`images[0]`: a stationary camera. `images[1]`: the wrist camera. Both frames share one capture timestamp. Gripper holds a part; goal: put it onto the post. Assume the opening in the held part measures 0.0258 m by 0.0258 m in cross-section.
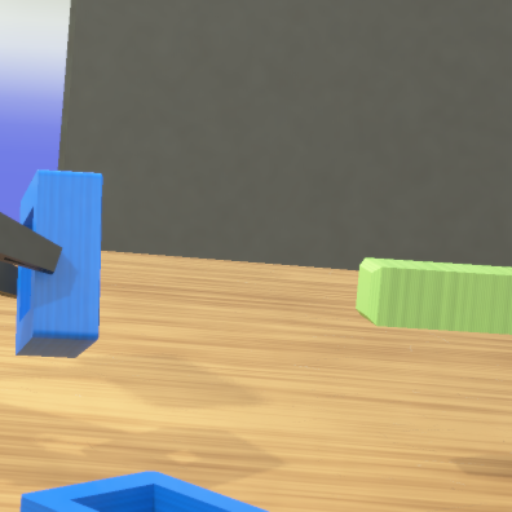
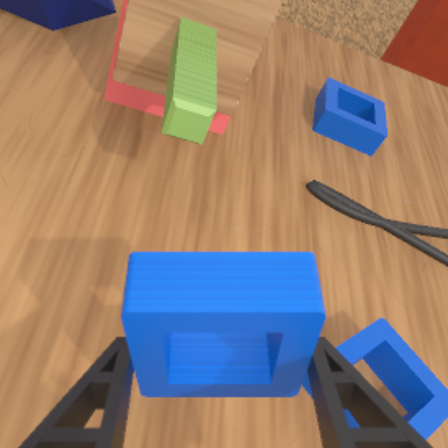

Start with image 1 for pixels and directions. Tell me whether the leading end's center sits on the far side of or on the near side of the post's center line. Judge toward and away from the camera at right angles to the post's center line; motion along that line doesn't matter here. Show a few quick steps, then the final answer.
Image 1: leading end at [88, 268], post at [363, 290]
Image 2: leading end at [219, 303], post at [187, 125]
Let g be the gap along the axis, d the offset away from image 1's camera, and s the offset downward in image 1
s ≈ -1.1 mm
In image 1 it looks 68.5 mm out along the axis: 0.96 g + 0.28 d = 68.5
In image 2 it looks 10.9 mm across the axis (right is positive): -1.0 d - 0.09 s = 10.9
Solving: g = 74.5 mm, d = -10.8 mm
=> Near side

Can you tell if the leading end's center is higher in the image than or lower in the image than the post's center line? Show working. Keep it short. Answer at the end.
Leading end at [88, 268], post at [363, 290]
Gap along the axis ≈ 74.4 mm
Pushed straight on, it lands at [375, 287]
Its miss has a component of 4.3 px toward the top of the picture
Scale that way ≈ 3.85 px/mm
Offset = 4.3 / 3.85 = 1.1 mm
=> Higher

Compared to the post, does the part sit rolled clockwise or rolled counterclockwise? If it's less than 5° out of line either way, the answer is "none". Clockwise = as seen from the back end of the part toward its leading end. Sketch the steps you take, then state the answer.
Across its leading end, its midline runs from [86, 350] to [90, 189]
Matched to the post, that would run from [83, 348] to [94, 188]
So it's rolled about 19° counterclockwise
=> Counterclockwise

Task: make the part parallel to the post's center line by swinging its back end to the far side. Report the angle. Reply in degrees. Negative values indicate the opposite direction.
1
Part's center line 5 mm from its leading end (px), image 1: [69, 267]
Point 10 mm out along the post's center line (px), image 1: [326, 288]
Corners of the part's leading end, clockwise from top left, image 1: [102, 171], [99, 340], [75, 359], [79, 205]
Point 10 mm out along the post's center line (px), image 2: [186, 143]
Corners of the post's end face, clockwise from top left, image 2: [176, 106], [208, 116], [198, 142], [167, 134]
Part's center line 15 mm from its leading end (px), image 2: [221, 357]
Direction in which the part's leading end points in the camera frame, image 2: [0.00, -0.78, 0.62]
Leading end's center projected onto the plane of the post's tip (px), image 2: [219, 127]

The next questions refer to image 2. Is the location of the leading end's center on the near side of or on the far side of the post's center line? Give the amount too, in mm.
Far side, 0.4 mm
